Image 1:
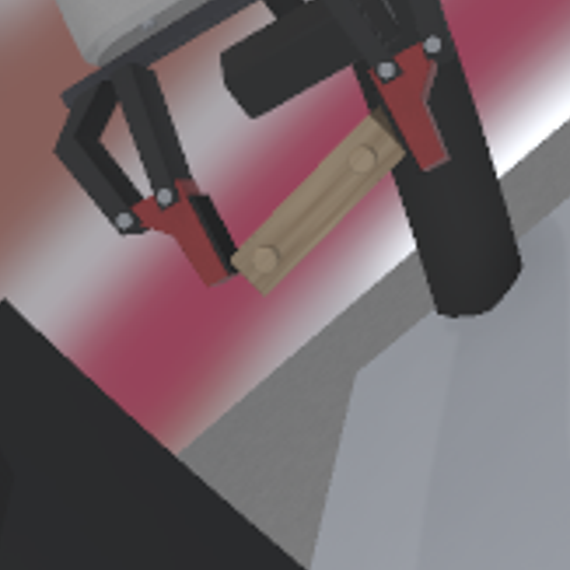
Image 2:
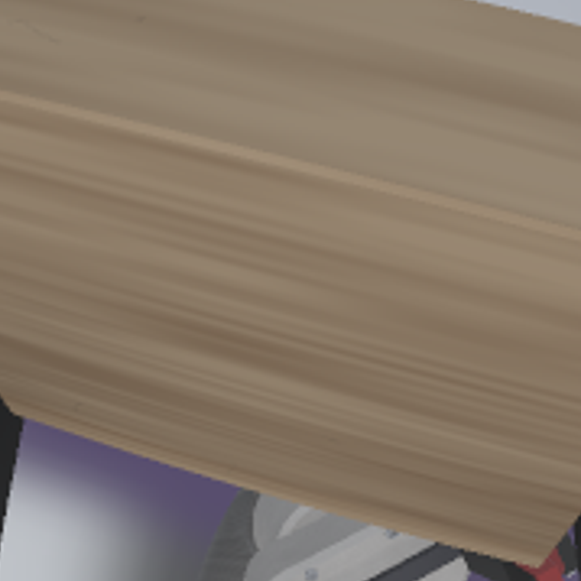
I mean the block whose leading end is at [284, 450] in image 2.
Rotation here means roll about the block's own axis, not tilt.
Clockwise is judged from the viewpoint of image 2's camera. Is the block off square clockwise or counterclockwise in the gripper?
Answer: Clockwise
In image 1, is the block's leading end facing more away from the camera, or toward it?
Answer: Toward
